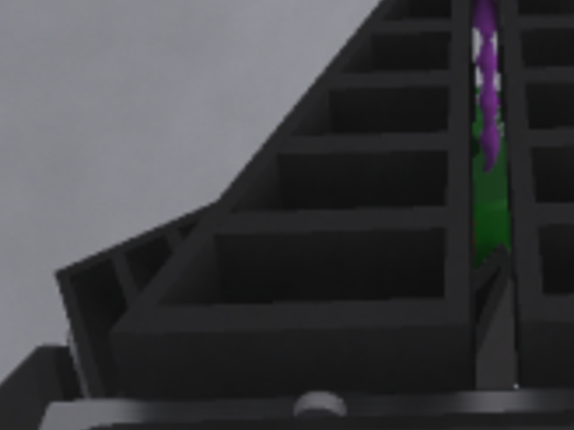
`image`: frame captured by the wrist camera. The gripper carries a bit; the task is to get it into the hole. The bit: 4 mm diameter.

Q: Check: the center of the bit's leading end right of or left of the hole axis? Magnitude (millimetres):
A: 4.1 mm right
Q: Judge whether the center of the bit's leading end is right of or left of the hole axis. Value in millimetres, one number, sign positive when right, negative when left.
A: 4.1
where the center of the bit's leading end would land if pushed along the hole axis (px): (489, 164)
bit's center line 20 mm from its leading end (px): (487, 87)
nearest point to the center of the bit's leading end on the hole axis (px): (468, 145)
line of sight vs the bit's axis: 38.2 degrees
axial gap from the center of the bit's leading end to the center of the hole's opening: 0.2 mm
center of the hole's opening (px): (468, 146)
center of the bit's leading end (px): (489, 164)
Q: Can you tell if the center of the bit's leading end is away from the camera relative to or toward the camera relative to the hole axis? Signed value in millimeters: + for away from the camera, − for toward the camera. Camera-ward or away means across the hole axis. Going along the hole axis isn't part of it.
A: -4.3
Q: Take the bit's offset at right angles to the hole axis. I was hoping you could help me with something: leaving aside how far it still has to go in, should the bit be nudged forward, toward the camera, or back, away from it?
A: back
